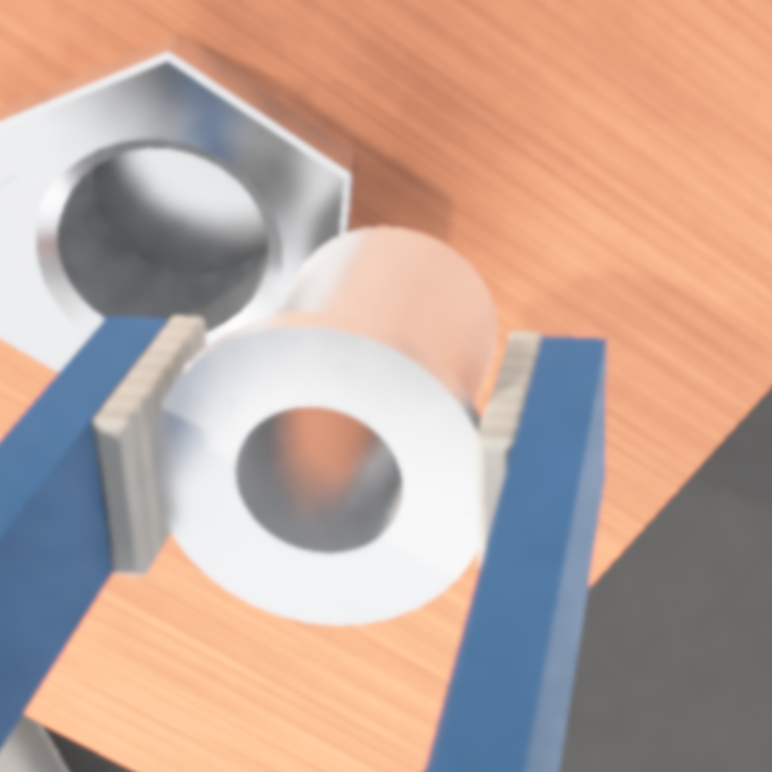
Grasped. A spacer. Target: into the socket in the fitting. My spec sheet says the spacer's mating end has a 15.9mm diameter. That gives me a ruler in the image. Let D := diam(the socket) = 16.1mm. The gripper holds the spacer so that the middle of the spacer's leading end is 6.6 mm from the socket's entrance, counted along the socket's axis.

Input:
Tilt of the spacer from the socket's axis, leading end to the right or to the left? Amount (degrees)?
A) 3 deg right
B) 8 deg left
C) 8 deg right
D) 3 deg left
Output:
C
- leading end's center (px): (393, 325)
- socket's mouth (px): (160, 253)
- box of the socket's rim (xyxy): [53, 154, 266, 346]
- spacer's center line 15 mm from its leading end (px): (346, 423)
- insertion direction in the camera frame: [-0.08, -0.41, 0.91]
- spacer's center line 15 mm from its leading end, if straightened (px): (380, 425)
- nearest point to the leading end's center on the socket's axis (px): (143, 289)
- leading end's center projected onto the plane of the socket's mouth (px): (397, 288)
